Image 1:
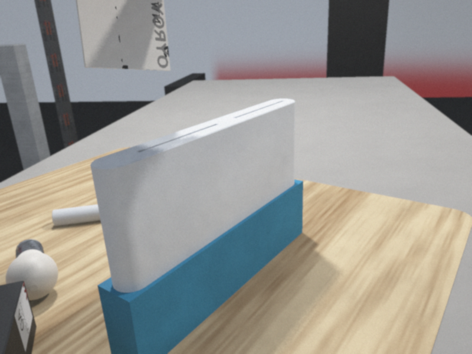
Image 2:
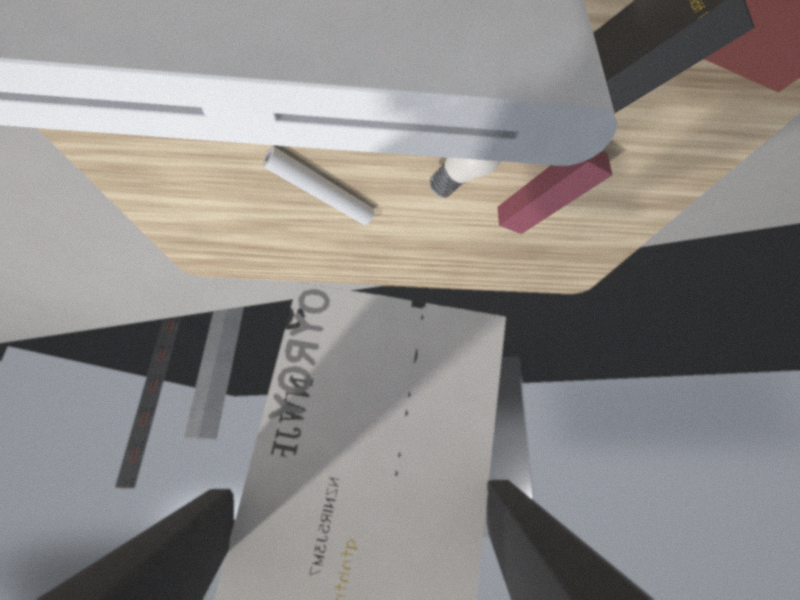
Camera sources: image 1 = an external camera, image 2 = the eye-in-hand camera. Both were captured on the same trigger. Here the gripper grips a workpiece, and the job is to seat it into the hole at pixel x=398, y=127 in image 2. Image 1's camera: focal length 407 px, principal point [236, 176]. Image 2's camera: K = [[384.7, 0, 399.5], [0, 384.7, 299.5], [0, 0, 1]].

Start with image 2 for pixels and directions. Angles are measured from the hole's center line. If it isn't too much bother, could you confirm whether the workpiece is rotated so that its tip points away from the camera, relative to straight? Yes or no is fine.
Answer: No
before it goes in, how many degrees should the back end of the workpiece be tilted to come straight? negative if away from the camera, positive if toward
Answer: +7.3°
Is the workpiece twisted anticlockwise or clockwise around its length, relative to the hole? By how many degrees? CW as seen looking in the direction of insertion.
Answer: Anticlockwise, 3.3°
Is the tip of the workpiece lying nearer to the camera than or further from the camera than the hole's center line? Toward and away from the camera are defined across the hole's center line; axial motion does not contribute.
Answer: Further
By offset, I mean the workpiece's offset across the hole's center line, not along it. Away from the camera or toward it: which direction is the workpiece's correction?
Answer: Toward the camera.
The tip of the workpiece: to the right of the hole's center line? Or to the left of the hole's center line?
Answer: Right
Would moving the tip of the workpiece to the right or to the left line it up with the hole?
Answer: Left
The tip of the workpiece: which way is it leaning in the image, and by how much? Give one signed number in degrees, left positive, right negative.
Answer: -8.3°
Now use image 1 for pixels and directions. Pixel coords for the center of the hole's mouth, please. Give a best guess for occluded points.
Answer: [181, 136]
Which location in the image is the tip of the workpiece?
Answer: [132, 69]
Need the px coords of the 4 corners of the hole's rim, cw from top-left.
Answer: [136, 151], [214, 123], [218, 124], [140, 151]
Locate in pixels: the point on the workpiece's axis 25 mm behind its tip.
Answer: [126, 15]
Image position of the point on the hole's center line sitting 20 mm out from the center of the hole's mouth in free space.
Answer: [177, 95]
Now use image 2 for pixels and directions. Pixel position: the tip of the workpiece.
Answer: [400, 299]
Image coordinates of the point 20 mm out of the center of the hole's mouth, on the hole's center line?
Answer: [395, 198]
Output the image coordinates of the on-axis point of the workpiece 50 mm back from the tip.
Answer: [361, 512]
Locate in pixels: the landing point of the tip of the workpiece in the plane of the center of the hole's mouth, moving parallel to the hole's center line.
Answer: [403, 199]
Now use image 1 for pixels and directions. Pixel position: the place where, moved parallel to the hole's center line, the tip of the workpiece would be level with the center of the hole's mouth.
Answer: [140, 131]
